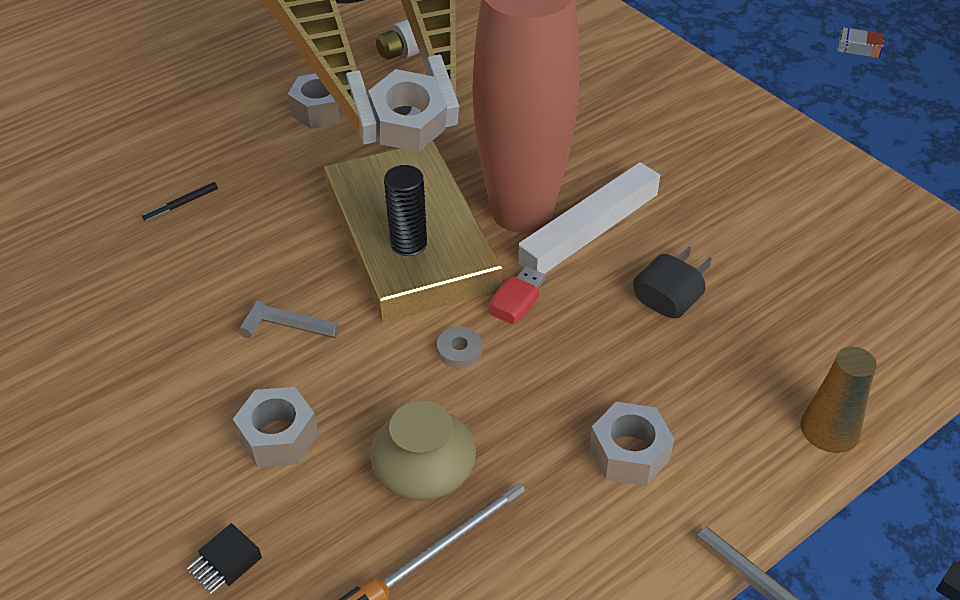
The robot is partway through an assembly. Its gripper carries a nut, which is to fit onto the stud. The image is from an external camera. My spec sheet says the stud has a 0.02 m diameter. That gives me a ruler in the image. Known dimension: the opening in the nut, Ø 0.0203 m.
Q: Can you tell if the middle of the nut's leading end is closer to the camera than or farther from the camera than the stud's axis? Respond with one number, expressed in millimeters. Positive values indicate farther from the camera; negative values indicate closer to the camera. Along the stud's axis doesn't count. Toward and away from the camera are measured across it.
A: 1

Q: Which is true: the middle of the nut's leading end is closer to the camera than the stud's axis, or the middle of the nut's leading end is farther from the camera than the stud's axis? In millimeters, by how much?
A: farther, 1 mm

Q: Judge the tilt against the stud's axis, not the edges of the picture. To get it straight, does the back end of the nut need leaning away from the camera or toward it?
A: Away from the camera

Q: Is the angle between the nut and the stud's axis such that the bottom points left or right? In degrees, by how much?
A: left, 4.1°

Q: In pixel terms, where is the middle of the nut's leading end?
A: (406, 122)

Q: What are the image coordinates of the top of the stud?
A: (403, 176)

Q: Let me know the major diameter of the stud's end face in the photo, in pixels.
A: 37 px

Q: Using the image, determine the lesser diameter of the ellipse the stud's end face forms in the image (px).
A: 24 px

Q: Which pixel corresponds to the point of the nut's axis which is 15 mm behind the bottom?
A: (407, 101)

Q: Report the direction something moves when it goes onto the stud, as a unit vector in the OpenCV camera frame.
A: [0.01, 0.68, 0.73]

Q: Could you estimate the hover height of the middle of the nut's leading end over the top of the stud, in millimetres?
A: 32 mm

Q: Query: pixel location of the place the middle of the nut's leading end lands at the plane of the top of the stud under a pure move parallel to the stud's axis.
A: (410, 174)
